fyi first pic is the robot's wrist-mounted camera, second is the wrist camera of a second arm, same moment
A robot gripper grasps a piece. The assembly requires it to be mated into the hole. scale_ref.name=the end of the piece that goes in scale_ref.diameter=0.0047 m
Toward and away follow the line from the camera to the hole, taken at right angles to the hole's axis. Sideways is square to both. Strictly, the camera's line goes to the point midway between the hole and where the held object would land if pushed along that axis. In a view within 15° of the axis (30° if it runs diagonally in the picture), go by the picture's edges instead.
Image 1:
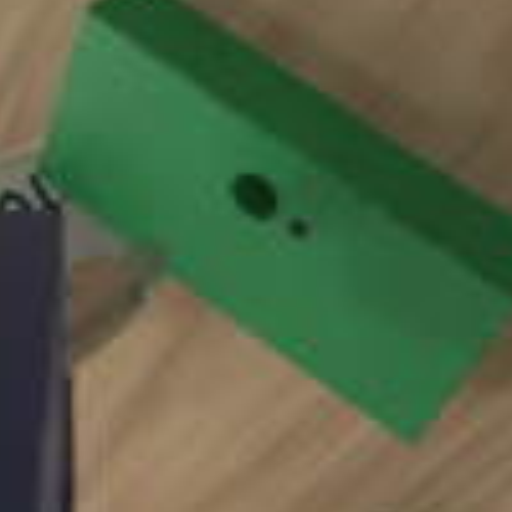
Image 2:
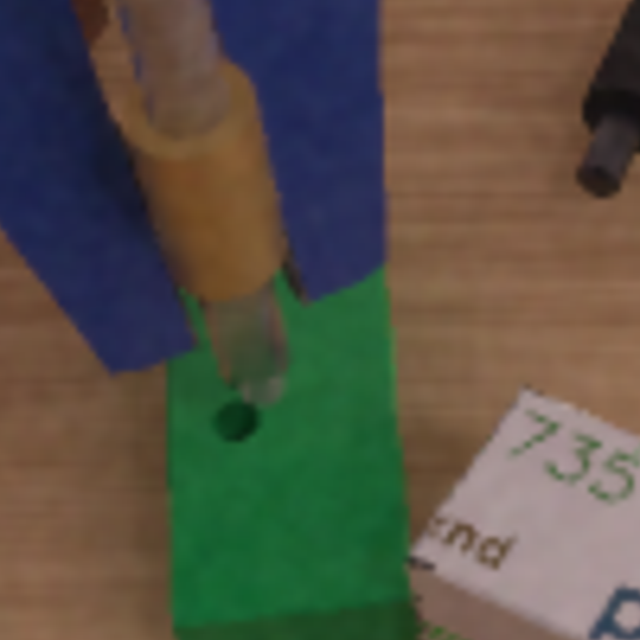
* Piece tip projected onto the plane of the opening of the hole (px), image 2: (277, 443)
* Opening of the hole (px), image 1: (254, 196)

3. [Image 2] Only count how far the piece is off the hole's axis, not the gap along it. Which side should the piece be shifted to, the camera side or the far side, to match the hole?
The far side, 4.3 mm.

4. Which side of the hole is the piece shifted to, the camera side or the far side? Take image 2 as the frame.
The camera side, 4.3 mm.
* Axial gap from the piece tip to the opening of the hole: 10.4 mm
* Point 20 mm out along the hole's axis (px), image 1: (135, 304)
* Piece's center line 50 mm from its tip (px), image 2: (178, 66)
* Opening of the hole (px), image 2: (236, 421)
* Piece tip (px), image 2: (263, 388)
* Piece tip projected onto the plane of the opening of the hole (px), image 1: (212, 205)

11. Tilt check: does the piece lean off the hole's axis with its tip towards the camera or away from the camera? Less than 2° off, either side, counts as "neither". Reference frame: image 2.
neither
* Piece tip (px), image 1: (153, 257)

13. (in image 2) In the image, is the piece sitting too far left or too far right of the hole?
Right

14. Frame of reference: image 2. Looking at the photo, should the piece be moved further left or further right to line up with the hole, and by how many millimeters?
Further left, 3.7 mm
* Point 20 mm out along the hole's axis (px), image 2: (204, 310)
